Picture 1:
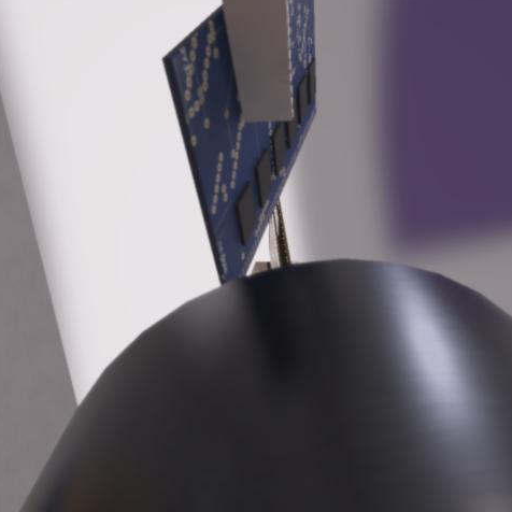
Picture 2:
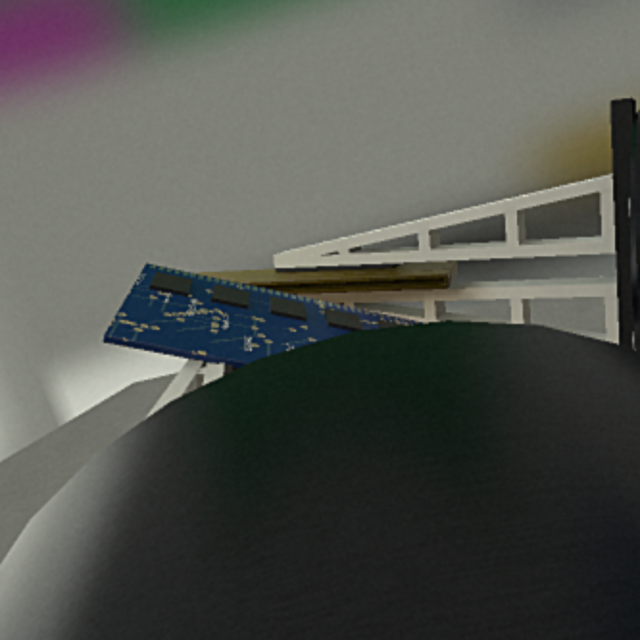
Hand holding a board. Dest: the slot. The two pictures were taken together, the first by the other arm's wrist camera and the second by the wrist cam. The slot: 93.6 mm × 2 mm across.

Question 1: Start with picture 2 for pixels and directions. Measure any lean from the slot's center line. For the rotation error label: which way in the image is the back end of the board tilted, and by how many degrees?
Right, 19°

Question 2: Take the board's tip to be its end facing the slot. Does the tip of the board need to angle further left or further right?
Further right

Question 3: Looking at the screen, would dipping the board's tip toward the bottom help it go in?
Yes

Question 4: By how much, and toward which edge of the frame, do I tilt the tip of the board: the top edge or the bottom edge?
5° toward the bottom edge

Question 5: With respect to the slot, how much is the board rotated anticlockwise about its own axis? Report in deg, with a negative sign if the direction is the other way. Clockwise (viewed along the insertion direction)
-19

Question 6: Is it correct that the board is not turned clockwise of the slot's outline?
No

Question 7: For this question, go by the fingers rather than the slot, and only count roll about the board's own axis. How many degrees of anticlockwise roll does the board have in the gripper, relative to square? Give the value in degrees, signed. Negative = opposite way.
-14

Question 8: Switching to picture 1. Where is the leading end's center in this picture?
[281, 188]

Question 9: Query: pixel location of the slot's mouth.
[280, 233]

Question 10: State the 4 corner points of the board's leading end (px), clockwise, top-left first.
[310, 116], [314, 116], [235, 300], [229, 299]

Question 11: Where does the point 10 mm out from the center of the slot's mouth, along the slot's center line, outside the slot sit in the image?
[280, 206]

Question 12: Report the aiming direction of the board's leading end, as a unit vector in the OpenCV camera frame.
[0.02, 0.70, 0.71]

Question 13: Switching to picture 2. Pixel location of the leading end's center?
[324, 303]

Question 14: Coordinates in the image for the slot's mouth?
[287, 287]

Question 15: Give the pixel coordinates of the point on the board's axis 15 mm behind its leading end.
[328, 320]

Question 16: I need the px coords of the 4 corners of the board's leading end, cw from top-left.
[155, 264], [480, 334], [478, 339], [154, 270]

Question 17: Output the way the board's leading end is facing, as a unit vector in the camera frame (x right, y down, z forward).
[-0.13, -0.29, 0.95]

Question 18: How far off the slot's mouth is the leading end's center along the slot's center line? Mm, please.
22.5 mm

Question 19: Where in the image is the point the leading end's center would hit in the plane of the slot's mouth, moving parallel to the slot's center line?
[344, 289]

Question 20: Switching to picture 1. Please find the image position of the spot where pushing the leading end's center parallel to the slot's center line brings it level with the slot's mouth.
[279, 254]
